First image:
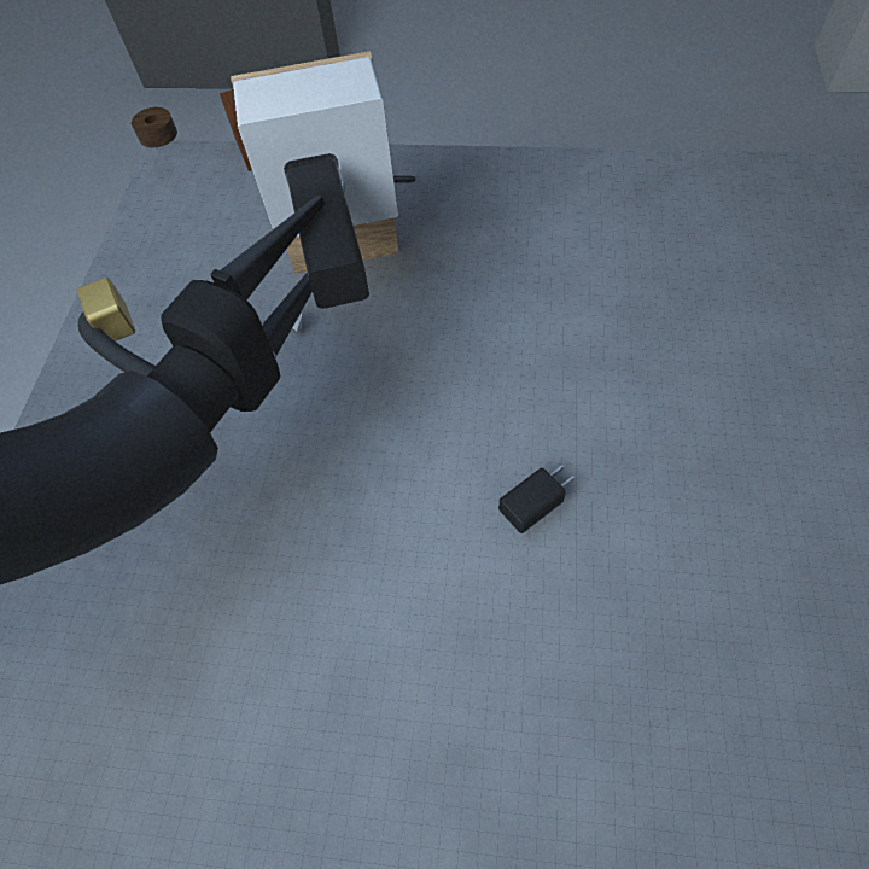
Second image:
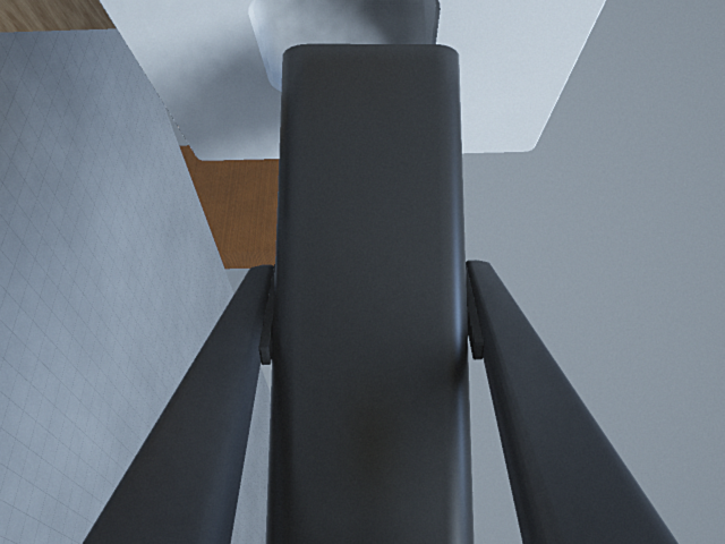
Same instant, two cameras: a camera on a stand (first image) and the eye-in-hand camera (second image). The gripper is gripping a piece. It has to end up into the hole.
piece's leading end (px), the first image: (315, 184)
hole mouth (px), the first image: (315, 180)
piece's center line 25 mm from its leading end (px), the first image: (320, 206)
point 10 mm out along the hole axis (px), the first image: (316, 188)
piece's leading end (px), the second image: (371, 89)
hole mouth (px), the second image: (347, 47)
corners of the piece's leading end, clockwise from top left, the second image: (278, 43), (462, 43), (444, 125), (298, 125)
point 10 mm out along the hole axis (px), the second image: (348, 83)
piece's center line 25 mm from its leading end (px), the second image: (370, 185)
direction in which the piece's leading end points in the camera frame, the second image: [0.00, -0.97, 0.22]
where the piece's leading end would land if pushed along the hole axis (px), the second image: (370, 45)
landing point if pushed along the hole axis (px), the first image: (313, 174)
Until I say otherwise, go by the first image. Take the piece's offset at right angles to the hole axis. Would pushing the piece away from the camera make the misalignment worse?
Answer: No
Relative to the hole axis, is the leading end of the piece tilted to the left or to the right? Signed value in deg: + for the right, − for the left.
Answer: -2
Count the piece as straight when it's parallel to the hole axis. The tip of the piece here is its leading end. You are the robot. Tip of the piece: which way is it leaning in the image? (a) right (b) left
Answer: b
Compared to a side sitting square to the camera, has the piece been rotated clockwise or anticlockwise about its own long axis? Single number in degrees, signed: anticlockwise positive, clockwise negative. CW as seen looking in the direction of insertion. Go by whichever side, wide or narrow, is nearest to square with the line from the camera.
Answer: 0
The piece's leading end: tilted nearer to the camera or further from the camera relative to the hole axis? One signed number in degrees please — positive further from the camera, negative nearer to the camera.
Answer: -1
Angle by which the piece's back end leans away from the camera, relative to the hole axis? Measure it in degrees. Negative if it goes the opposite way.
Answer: +1
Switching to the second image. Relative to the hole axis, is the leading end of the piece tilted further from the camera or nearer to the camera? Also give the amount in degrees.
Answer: 2 degrees nearer
